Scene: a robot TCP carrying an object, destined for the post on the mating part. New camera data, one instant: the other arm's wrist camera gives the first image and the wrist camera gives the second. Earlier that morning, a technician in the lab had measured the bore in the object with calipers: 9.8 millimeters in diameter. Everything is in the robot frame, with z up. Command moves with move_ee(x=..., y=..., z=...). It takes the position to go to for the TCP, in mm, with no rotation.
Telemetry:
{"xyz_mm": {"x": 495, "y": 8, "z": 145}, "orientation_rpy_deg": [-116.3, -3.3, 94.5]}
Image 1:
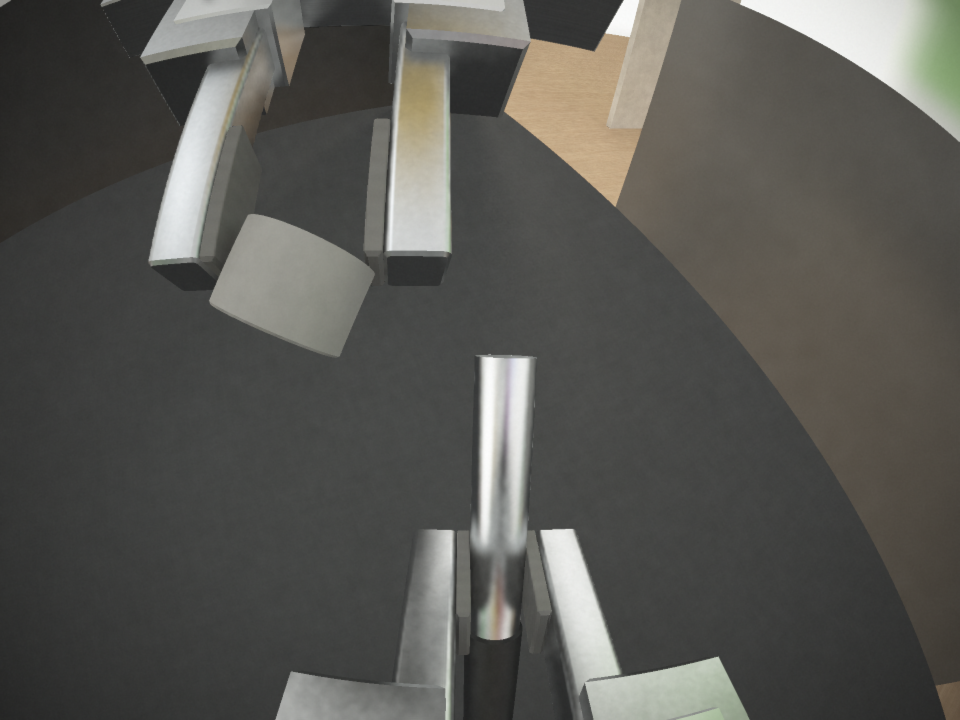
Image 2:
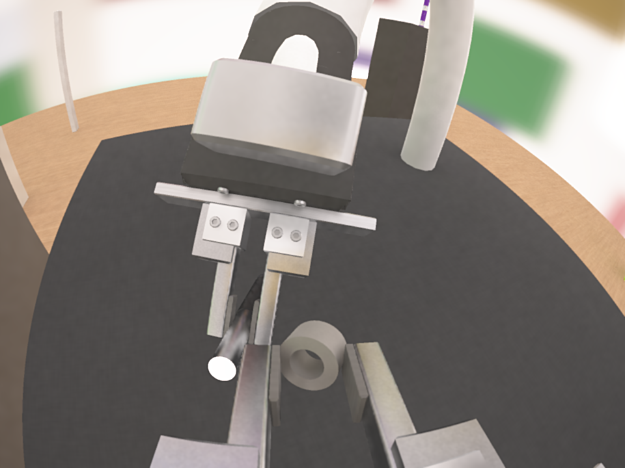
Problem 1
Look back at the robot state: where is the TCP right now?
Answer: {"x": 495, "y": 8, "z": 145}
